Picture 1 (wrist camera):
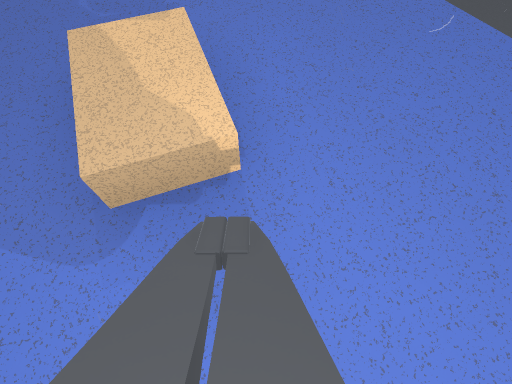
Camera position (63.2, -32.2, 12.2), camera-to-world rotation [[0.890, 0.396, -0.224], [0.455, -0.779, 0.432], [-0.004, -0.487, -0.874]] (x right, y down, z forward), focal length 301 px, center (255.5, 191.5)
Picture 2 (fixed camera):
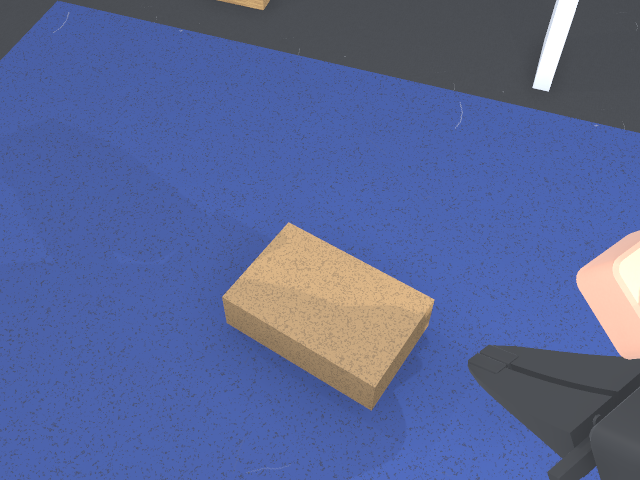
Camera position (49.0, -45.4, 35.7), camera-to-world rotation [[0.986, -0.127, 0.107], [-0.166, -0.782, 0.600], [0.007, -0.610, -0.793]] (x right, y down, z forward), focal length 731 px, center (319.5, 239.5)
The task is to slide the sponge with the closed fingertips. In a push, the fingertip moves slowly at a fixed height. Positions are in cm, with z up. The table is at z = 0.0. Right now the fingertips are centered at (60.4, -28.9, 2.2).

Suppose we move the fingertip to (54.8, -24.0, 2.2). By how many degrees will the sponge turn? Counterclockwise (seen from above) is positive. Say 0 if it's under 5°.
7

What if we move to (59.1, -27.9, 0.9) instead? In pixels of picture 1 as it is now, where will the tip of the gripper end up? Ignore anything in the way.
(216, 203)
